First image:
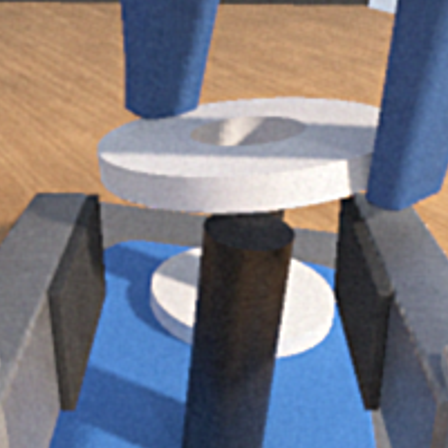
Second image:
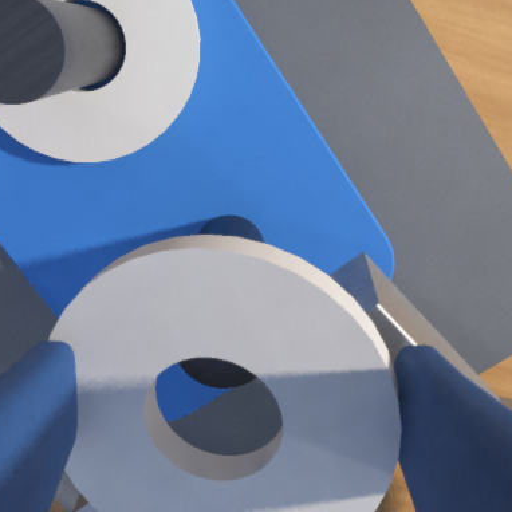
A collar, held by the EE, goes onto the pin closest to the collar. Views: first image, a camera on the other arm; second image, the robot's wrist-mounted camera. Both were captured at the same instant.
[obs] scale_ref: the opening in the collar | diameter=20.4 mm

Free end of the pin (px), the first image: (249,228)
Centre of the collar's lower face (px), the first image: (249,160)
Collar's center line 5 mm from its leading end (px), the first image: (248,133)
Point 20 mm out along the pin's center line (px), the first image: (261,127)
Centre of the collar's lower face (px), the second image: (220,398)
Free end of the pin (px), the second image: (223,342)
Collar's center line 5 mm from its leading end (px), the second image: (213,418)
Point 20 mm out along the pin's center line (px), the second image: (219,404)
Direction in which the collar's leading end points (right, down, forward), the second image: [0.18, -0.28, 0.94]
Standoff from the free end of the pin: 14 mm
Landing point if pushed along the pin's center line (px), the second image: (223,355)
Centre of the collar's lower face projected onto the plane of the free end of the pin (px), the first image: (241,232)

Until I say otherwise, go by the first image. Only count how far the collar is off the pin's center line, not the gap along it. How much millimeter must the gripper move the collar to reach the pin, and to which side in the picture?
1 mm to the right

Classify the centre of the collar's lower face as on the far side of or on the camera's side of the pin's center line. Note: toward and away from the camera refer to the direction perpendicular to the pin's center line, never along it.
Camera's side

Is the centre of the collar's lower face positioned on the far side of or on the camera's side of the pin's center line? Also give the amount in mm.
Camera's side, 2 mm

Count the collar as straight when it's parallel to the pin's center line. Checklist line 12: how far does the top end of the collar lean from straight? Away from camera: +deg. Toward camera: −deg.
3°

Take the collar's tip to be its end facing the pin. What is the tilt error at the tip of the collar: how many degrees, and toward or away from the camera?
3° toward the camera
